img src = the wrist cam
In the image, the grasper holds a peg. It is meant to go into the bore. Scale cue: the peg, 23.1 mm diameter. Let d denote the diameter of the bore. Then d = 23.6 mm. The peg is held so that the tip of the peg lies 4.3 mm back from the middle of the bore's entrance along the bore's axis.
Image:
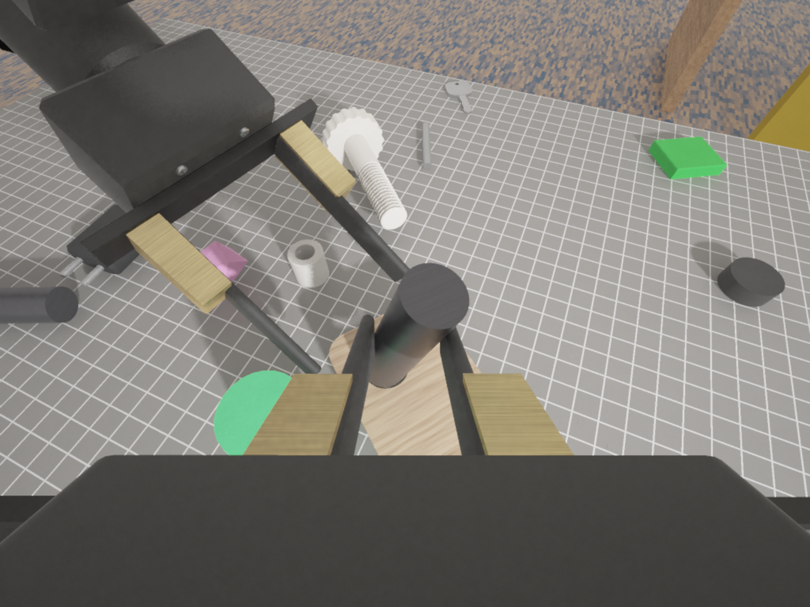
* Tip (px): [384, 364]
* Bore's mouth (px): [386, 366]
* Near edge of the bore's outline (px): [388, 388]
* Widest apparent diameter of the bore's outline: 46 px
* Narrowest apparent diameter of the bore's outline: 42 px
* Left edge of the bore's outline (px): [363, 369]
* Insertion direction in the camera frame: [0.01, 0.54, 0.84]
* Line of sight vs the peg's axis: 19°
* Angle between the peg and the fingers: 42°
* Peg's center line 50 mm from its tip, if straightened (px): [377, 313]
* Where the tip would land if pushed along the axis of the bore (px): [384, 367]

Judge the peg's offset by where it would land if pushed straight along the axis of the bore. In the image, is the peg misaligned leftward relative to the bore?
Yes

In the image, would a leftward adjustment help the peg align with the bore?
No

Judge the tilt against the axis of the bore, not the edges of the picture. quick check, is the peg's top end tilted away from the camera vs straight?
no

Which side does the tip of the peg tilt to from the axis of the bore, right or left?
Left

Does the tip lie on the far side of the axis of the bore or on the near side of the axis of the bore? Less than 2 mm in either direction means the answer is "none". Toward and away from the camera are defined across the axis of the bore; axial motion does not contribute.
none
